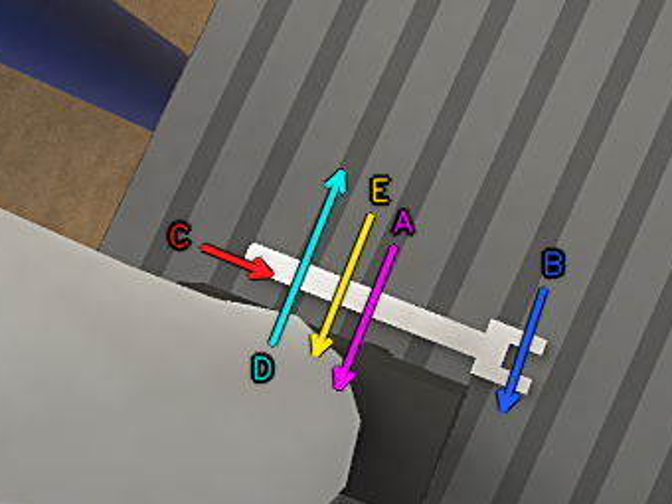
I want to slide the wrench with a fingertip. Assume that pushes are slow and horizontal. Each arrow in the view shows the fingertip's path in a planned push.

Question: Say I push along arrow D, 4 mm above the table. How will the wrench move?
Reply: It slides, and turns clockwise by about 40° (seen from above).
